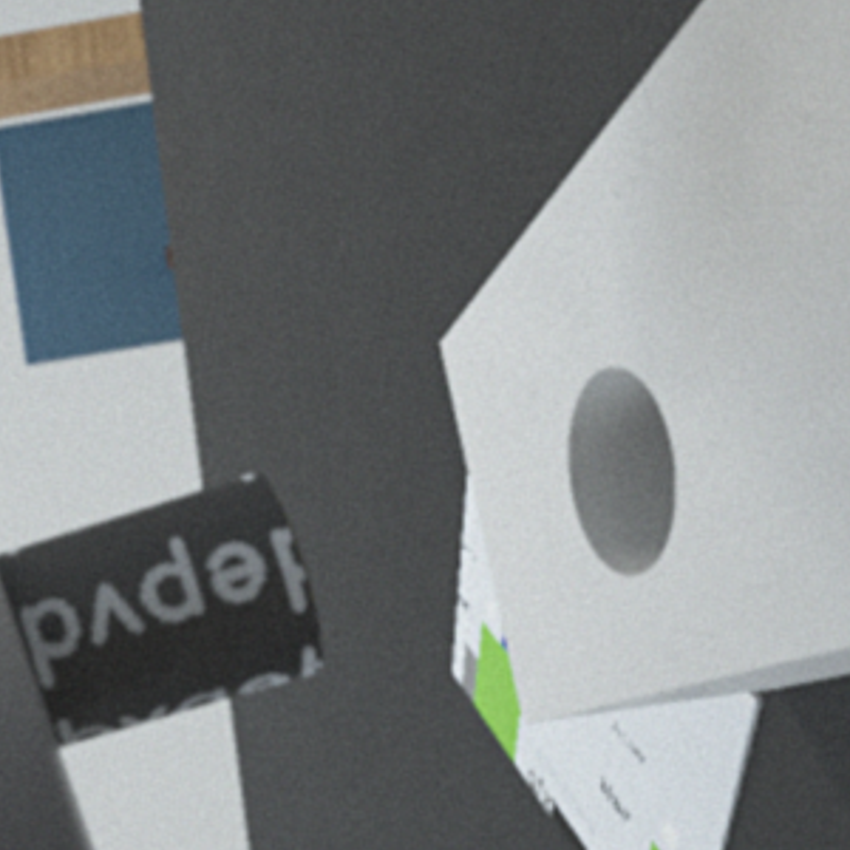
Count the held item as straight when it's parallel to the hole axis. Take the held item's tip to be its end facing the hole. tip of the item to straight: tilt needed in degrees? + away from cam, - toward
+3°

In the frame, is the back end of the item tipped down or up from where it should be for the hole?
down

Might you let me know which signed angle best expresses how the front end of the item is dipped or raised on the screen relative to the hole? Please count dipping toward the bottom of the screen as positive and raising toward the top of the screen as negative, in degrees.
-9°

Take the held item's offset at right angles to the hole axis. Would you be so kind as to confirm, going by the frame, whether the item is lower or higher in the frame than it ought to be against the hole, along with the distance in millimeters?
Lower, 4.3 mm

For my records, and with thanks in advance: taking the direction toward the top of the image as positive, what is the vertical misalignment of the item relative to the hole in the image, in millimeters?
-4.3 mm

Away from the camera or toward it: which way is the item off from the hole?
toward

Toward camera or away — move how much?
7.0 mm away from the camera.
